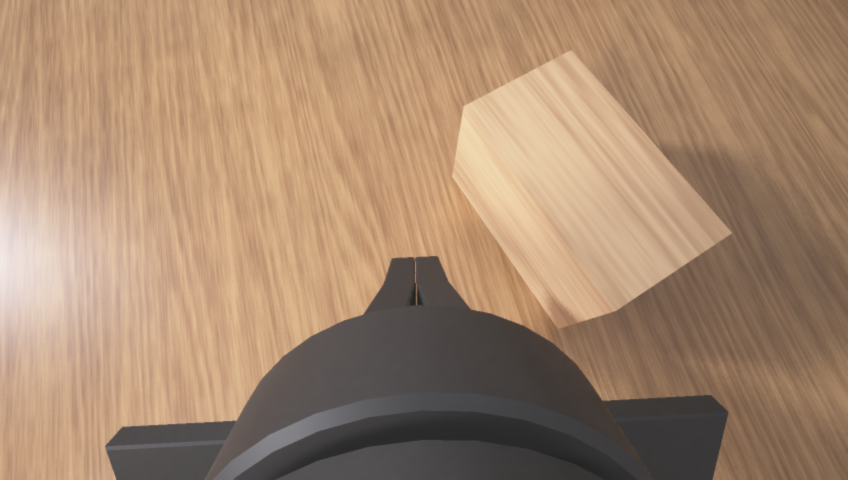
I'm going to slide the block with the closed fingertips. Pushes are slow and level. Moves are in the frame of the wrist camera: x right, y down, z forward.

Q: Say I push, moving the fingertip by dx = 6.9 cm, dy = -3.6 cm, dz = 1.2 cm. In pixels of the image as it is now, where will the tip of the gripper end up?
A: (571, 192)

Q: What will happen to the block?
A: It slides along with almost no turn.

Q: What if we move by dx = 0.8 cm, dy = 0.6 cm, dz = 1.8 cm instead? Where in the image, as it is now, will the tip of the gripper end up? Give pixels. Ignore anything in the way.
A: (433, 287)
